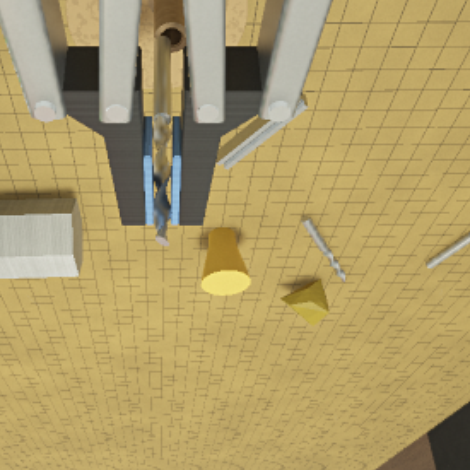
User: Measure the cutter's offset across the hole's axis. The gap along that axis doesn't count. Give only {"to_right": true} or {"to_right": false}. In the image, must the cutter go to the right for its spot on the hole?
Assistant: {"to_right": true}
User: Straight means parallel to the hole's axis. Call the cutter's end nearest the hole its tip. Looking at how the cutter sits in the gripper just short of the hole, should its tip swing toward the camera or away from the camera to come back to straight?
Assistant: Its tip should swing 2° away from the camera.
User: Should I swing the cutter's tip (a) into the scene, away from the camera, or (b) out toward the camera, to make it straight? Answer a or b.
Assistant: a
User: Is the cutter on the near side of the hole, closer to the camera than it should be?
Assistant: No
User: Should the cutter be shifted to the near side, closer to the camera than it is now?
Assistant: Yes
